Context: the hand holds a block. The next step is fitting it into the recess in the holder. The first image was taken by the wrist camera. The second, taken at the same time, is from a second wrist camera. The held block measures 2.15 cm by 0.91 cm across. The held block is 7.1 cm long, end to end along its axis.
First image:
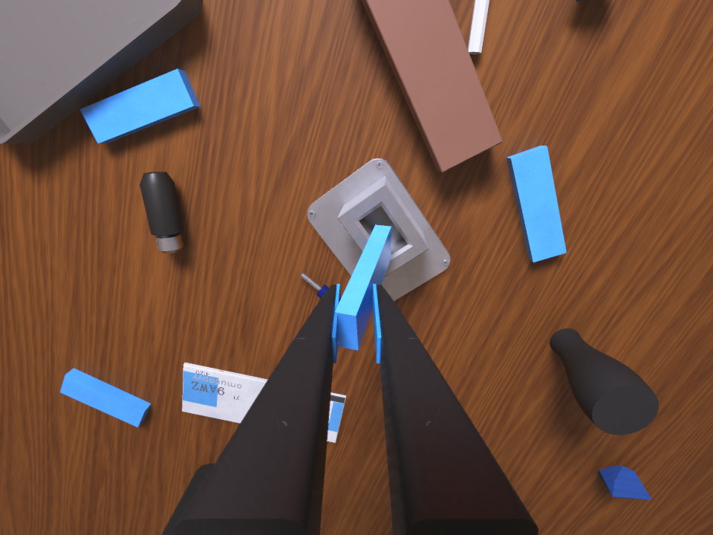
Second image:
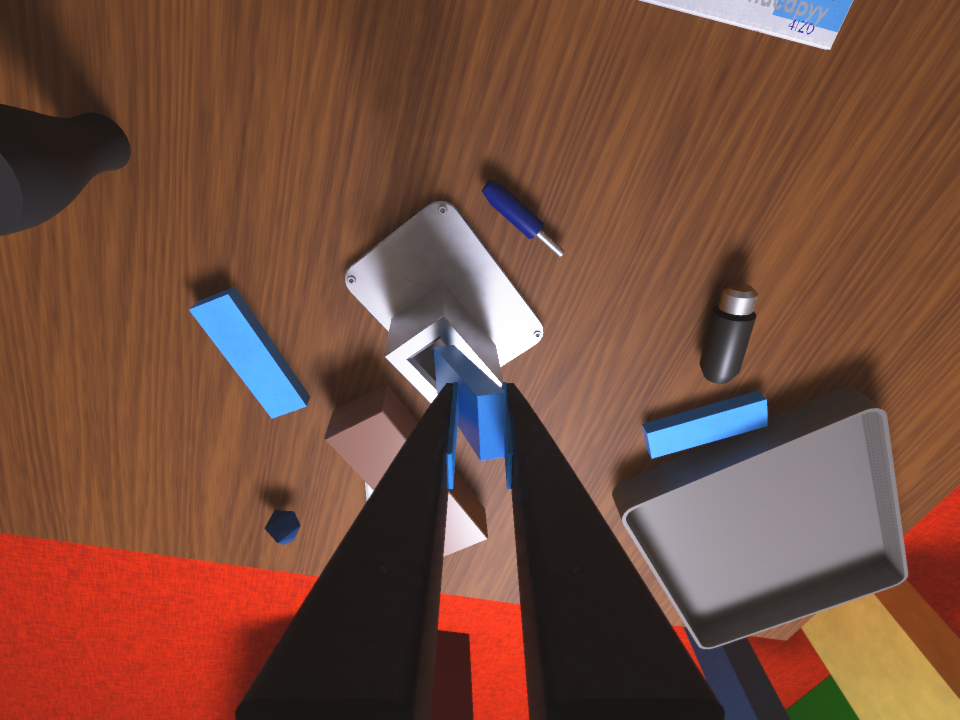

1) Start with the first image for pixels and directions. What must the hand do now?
Tilt the block's rear end 13° to the right and 17° toward the viewer, pivoting on its leading end. Twist it 36° anticlockwise, as seen from its rear end. Shift the block 3.7 mm toward the viewer. Then push it straight in.
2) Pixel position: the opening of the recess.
x=383, y=233
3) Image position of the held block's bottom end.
x=383, y=241
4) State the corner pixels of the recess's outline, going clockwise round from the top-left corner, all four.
x=358, y=221, x=381, y=206, x=408, y=245, x=386, y=259
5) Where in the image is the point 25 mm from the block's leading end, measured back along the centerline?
x=372, y=267
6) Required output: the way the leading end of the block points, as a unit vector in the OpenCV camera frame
[0.27, -0.59, 0.76]
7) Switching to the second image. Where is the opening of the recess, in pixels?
x=445, y=371
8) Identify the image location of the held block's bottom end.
x=445, y=369
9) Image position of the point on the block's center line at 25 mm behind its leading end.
x=458, y=385
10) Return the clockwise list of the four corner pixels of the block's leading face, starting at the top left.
x=433, y=346, x=453, y=344, x=456, y=391, x=436, y=393
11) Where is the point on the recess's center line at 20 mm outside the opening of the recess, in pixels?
x=445, y=396
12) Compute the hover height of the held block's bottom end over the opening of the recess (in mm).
4.2
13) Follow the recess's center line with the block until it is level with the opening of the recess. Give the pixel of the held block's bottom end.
x=445, y=364
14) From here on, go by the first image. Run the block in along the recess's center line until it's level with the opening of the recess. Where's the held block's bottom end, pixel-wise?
x=383, y=239
